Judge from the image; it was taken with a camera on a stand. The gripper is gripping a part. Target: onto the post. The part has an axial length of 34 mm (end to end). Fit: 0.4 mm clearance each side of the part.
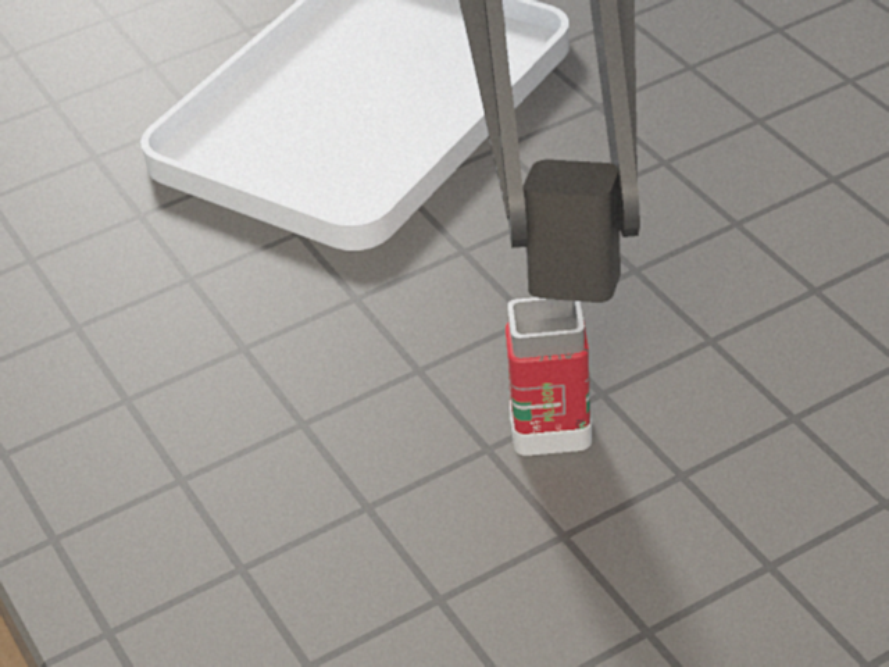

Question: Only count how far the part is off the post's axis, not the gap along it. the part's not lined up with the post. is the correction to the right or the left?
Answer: to the left
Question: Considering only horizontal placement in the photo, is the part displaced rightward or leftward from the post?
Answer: It's displaced rightward.
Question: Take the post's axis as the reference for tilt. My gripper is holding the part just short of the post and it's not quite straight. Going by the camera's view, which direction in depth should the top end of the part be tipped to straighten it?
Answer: Toward the camera
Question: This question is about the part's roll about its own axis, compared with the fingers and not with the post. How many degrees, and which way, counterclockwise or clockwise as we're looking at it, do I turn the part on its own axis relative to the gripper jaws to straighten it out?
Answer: 17 degrees counterclockwise
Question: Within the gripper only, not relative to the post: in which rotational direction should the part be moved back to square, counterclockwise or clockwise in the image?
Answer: Counterclockwise
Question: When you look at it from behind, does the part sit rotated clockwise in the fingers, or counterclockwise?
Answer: clockwise
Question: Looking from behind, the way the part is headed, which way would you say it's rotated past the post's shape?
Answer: Clockwise.
